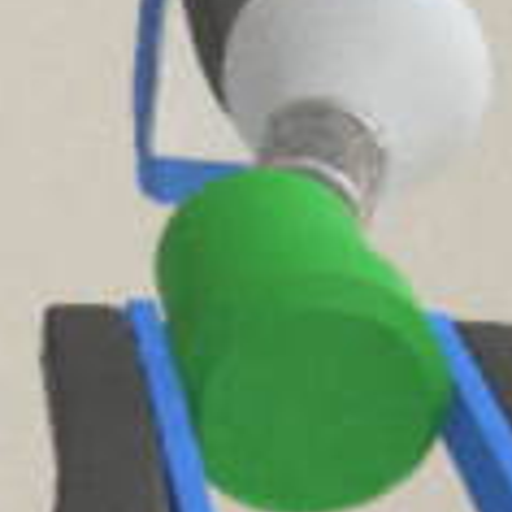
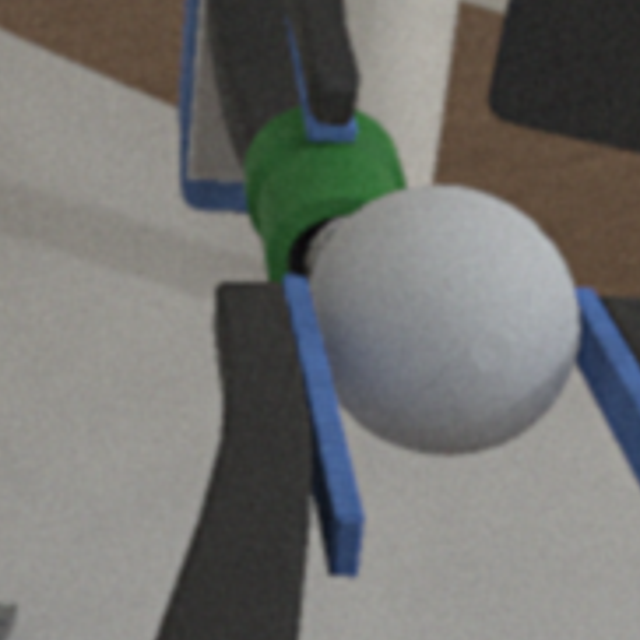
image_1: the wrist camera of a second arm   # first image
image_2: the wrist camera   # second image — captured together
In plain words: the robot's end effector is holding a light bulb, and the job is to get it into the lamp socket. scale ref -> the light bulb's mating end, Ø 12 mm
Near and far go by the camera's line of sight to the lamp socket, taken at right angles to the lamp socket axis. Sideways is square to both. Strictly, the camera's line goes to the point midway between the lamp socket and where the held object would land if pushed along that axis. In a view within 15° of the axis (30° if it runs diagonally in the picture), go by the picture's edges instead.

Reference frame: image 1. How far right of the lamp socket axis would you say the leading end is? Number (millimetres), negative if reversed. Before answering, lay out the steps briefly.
Leading end at (299, 217), lamp socket at (258, 264)
Gap along the axis ≈ 9.2 mm
Pushed straight in, it lands at (321, 263)
Its miss has a component of 58.1 px right
Scale that way ≈ 11.77 px/mm
Offset = 58.1 / 11.77 = 4.9 mm
=> 4.9
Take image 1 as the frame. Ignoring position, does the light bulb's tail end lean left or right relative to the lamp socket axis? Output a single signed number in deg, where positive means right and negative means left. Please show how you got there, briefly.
Leading end at (299, 217)
30 mm back along its center line: (358, 63)
If it were straight, that would be at (242, 93)
The difference has a component of 118.0 px right
At about 9.79 px/mm, that's 118.0 / 9.79 = 12.1 mm
Its tail end leans asin(12.1 / 30) = 24° that way, so its leading end points left
=> 24
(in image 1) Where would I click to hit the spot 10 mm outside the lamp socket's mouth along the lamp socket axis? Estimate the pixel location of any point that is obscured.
(238, 213)
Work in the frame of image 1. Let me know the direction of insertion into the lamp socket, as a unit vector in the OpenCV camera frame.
[-0.01, 0.32, -0.95]
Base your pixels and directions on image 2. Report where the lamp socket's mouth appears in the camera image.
(338, 261)
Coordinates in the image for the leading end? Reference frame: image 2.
(354, 265)
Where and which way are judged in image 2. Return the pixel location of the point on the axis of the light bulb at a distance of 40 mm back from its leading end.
(490, 351)
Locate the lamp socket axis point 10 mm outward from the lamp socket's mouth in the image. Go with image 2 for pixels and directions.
(347, 308)
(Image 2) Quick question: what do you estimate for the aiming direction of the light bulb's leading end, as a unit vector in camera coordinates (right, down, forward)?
[-0.13, -0.06, 0.99]
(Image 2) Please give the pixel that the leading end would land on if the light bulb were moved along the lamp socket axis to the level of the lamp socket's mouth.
(346, 223)
